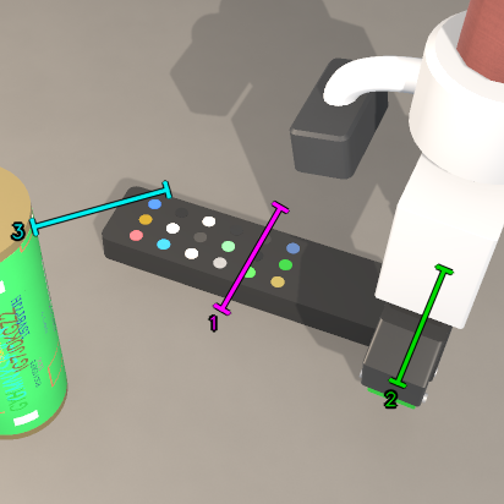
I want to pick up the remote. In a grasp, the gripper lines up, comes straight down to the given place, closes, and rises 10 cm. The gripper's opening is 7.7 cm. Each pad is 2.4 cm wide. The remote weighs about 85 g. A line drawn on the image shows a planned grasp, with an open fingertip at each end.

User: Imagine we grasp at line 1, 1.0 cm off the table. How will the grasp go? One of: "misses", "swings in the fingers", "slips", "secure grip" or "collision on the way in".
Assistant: secure grip
